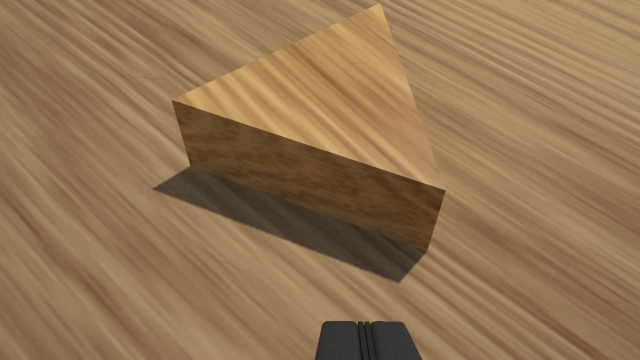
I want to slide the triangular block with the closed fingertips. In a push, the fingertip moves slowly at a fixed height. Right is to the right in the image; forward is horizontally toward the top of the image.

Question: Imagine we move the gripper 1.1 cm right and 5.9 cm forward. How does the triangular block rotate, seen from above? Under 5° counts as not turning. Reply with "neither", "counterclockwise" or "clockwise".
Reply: counterclockwise

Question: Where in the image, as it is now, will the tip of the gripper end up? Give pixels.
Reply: (390, 159)

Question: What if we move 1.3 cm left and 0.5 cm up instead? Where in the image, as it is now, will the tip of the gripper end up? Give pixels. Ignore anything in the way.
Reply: (305, 345)
